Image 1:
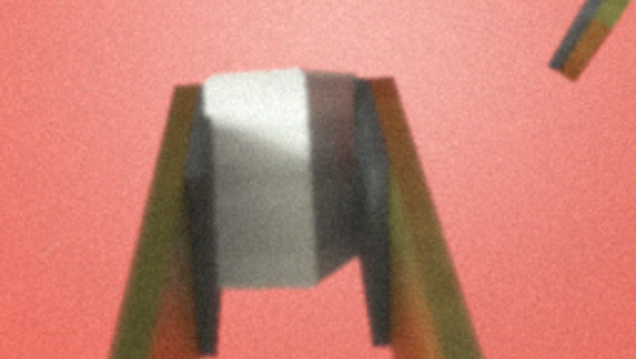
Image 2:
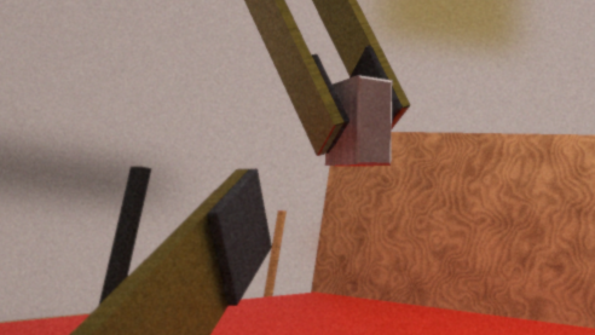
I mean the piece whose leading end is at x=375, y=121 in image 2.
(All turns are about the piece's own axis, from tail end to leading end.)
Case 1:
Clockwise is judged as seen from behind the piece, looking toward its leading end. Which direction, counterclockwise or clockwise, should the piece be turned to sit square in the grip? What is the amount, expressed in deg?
clockwise, 18°
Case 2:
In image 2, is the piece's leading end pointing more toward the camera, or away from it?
toward
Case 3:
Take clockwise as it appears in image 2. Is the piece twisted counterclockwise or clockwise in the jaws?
clockwise
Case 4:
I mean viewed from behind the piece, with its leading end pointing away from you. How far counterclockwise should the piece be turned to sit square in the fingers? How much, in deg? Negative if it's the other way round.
-18
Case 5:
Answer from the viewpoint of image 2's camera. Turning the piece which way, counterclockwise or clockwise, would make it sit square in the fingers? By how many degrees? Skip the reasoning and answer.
counterclockwise, 18°
